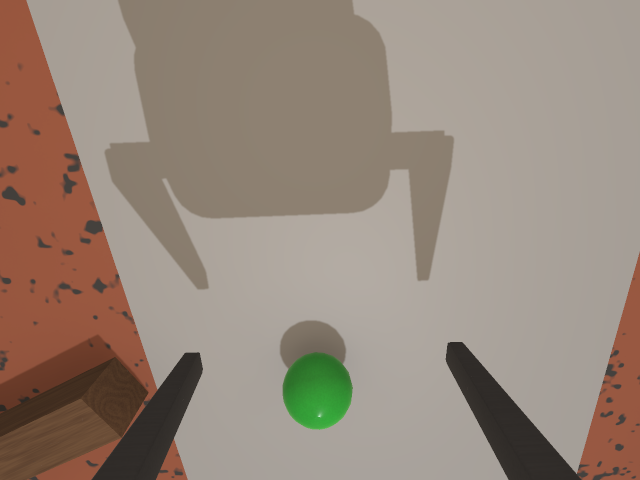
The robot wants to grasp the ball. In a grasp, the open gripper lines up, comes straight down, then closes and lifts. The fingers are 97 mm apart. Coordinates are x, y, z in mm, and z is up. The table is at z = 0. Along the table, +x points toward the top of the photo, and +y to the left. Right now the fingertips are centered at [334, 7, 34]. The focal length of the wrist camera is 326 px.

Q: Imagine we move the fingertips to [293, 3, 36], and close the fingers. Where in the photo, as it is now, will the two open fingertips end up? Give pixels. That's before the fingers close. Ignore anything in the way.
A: [221, 440] and [446, 431]

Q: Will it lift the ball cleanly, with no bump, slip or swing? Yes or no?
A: No

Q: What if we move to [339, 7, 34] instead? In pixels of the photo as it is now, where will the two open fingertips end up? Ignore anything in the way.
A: [199, 351] and [448, 341]

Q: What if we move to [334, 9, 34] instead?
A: [195, 361] and [441, 351]

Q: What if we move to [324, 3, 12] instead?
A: [228, 346] and [435, 338]

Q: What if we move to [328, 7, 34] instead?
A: [203, 371] and [444, 362]

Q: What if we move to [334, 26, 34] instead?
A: [152, 361] and [398, 351]

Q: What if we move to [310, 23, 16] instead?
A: [186, 376] and [392, 368]

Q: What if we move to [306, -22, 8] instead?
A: [283, 368] and [476, 361]
